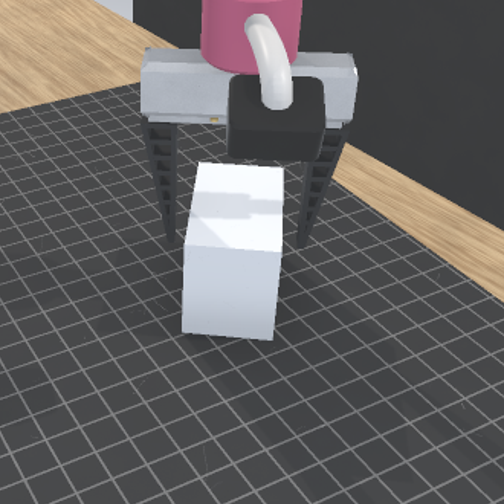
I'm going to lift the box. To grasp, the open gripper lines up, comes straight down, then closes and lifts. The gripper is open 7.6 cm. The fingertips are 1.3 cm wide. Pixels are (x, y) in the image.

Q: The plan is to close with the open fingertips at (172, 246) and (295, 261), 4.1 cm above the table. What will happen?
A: It's held firmly, and lifts cleanly.
